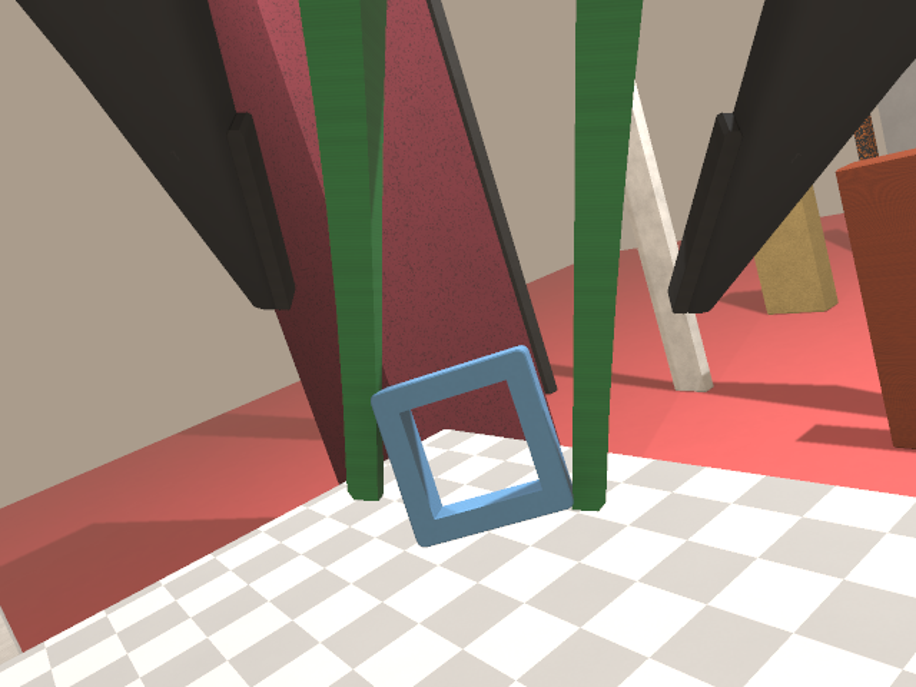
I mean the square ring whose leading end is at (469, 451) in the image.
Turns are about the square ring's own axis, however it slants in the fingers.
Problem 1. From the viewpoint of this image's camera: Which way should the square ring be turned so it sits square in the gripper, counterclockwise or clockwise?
clockwise

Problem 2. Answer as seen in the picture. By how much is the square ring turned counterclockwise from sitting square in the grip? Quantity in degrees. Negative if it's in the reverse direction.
18

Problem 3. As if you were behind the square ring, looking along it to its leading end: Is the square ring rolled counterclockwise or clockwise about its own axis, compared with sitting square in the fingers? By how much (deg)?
clockwise, 18°

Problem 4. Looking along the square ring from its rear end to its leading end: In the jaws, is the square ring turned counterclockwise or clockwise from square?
clockwise
